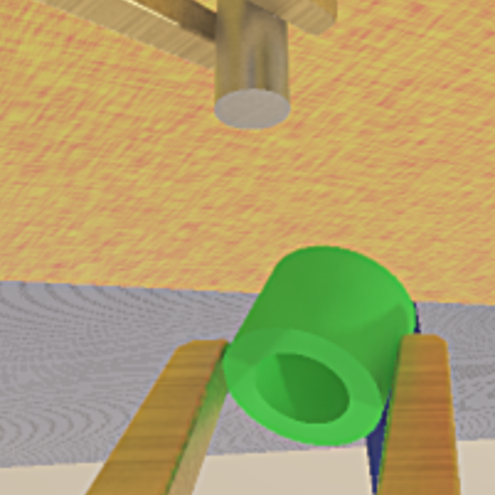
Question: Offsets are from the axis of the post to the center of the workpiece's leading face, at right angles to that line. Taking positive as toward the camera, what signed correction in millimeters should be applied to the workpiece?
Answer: -5.3 mm
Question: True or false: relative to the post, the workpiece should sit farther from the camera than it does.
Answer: True
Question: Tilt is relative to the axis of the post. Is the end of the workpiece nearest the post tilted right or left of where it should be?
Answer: right
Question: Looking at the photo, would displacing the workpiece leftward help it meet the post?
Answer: Yes
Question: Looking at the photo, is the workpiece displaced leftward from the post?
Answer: No
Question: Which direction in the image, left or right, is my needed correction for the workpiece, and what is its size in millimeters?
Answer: Left, 10.1 mm
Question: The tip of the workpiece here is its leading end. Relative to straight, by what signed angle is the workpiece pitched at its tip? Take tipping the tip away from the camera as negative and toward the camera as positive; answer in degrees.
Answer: -21°
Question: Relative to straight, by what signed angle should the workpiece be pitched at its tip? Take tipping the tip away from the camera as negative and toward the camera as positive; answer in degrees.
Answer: +21°
